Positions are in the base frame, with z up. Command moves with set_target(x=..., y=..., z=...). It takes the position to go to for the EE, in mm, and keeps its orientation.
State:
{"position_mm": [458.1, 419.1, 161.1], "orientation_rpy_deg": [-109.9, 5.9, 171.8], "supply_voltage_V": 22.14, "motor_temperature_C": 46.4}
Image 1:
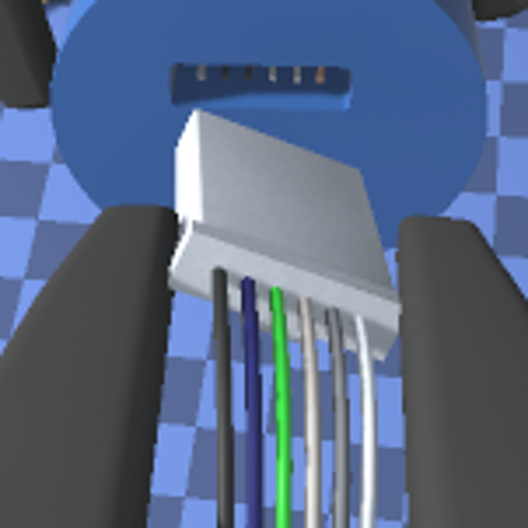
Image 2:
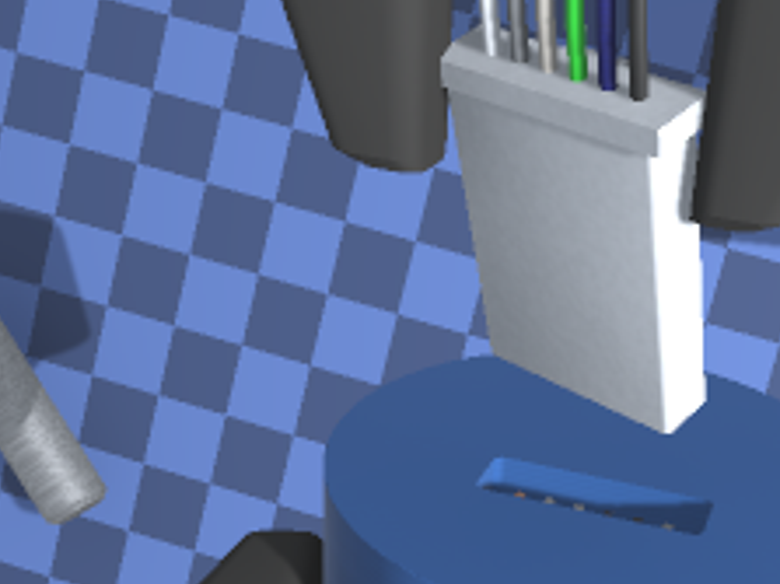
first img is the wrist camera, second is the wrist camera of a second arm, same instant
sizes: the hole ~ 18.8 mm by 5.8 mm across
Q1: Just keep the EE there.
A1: set_target(x=458.1, y=419.1, z=161.1)
